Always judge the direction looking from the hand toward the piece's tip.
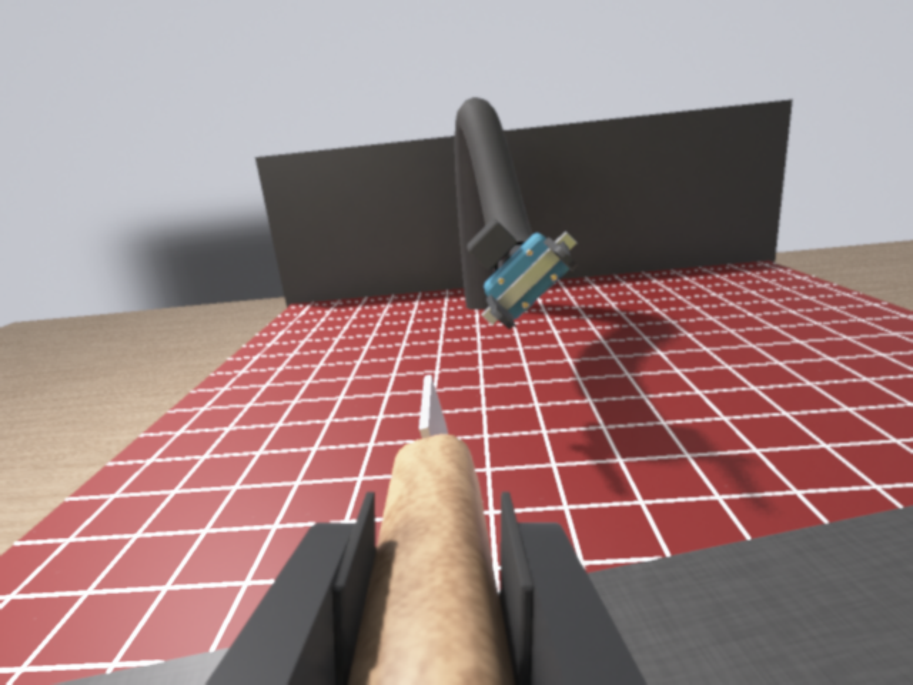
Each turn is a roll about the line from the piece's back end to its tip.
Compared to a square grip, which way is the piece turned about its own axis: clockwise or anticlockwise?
anticlockwise

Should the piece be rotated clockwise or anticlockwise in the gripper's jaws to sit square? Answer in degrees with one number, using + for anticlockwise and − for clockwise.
-15
